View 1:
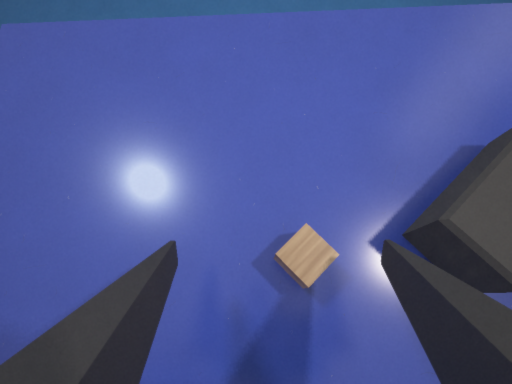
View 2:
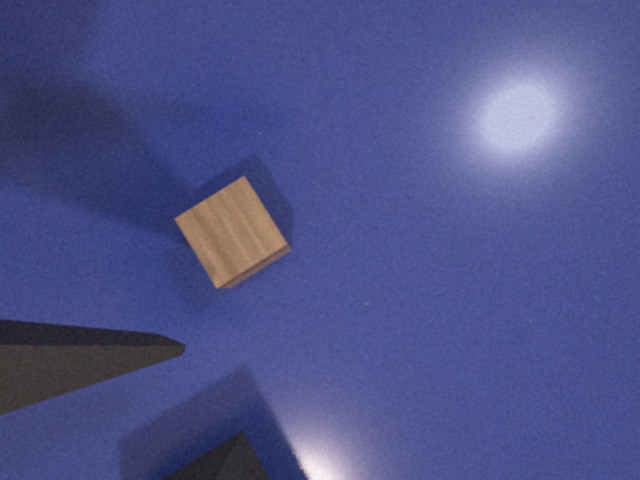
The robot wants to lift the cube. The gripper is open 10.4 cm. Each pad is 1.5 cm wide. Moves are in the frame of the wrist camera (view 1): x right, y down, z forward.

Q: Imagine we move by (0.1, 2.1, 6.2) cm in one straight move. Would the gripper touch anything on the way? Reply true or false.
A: true

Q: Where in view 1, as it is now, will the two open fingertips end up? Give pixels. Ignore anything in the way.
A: (200, 263) and (347, 263)

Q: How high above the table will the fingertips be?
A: -0.8 cm

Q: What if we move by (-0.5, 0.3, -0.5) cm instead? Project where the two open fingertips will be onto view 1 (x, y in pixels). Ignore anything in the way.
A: (164, 258) and (376, 257)

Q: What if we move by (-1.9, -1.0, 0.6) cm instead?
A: (144, 231) and (341, 230)
